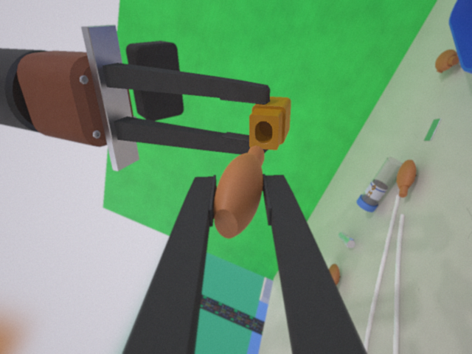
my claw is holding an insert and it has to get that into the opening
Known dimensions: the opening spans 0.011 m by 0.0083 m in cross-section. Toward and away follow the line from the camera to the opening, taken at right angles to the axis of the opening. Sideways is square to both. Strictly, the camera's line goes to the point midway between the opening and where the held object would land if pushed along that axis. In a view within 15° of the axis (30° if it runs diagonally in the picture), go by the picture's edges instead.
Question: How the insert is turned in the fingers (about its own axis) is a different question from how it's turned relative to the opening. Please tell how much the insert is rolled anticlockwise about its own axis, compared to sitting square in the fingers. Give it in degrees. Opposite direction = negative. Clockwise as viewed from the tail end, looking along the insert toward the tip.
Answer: 2
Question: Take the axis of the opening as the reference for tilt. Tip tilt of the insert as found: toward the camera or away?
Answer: As found, the tip is tilted 8° toward the camera.
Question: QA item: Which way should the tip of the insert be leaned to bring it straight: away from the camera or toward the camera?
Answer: The tip should be leaned 8° away from the camera.
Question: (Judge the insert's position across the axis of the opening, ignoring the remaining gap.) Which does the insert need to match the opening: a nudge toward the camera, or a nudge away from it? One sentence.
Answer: It needs a nudge toward the camera.
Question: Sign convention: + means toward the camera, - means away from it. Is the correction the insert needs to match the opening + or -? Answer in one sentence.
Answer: The correction is +.
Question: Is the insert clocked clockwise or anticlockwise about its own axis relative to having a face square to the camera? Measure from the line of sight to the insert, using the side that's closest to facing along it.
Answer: Anticlockwise
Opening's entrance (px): (263, 132)
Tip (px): (256, 154)
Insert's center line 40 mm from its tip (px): (229, 215)
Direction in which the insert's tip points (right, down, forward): [0.28, -0.58, 0.76]
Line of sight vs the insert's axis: 35°
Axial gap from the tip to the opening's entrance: 14 mm
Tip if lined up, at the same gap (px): (257, 143)
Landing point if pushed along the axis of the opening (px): (263, 143)
